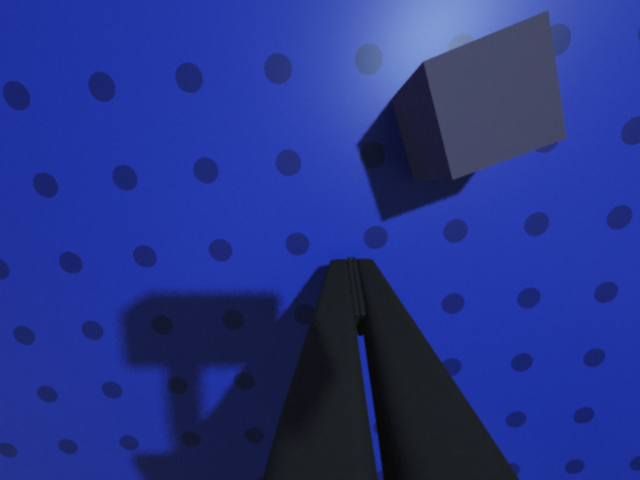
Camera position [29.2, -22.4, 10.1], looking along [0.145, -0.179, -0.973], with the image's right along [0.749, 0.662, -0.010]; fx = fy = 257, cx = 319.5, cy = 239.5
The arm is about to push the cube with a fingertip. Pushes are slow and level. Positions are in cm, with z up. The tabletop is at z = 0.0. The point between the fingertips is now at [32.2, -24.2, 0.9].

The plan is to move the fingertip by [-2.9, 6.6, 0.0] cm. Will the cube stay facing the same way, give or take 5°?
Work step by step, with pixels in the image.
The push goes from [350, 267] to [425, 62].
In the image, it goes mostly up.
The center of mass is at [464, 115]. Projected to the push's height, it's at [455, 119].
The push's line passes left of the center of mass.
Pushing up, left of the center of mass, turns it clockwise.
Answer: No.

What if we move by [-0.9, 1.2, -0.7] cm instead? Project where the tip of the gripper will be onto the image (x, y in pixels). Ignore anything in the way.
[352, 225]

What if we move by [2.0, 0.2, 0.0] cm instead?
[393, 296]
